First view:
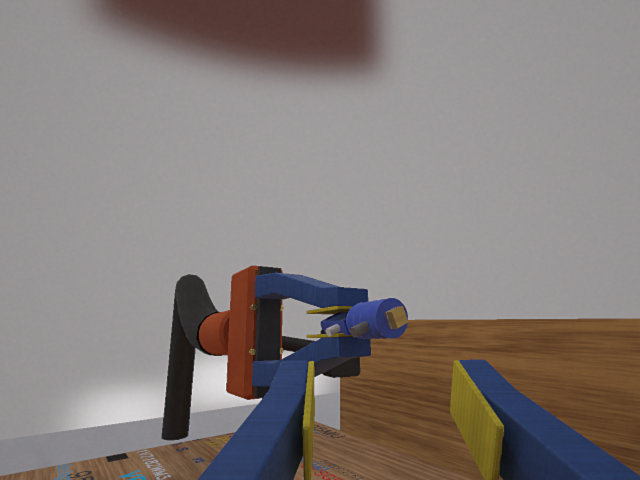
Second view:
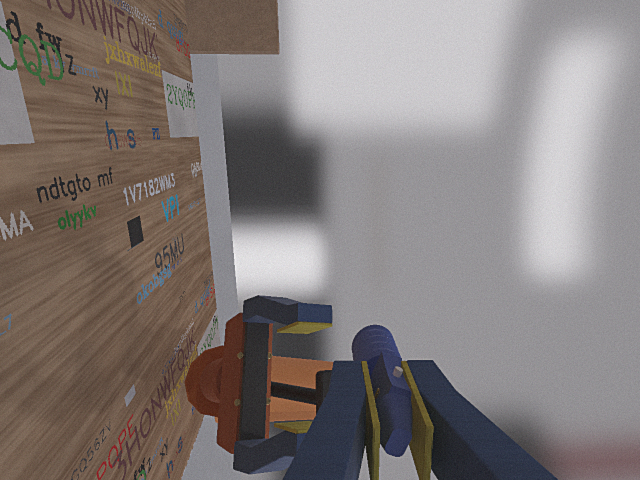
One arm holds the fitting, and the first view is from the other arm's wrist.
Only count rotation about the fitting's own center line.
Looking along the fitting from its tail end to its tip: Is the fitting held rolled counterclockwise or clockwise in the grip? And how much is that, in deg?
21.4 degrees clockwise
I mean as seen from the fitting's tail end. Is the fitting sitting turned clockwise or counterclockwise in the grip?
Clockwise
